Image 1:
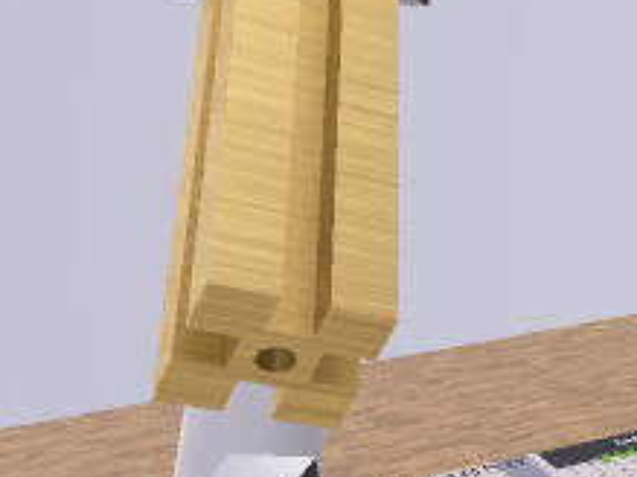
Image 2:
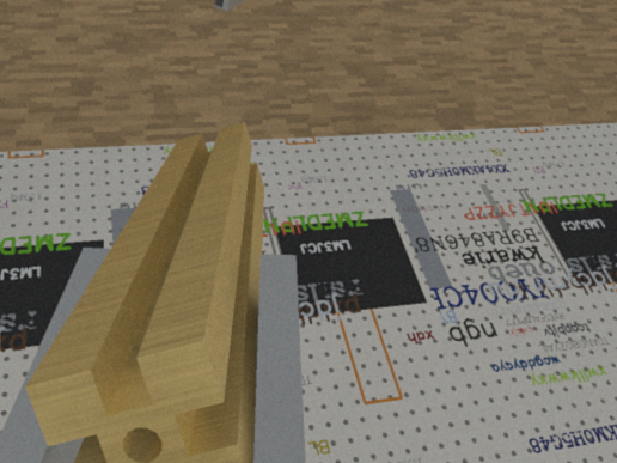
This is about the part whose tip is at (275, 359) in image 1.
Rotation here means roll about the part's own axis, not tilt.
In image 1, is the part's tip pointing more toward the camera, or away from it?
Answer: Toward

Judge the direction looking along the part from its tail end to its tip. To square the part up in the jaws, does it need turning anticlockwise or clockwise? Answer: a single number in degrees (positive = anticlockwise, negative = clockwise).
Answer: -18

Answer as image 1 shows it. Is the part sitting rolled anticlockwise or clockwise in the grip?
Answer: Clockwise

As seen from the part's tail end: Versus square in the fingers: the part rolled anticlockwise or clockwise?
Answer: Anticlockwise

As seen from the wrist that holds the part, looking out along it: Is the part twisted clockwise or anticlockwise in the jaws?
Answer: Anticlockwise
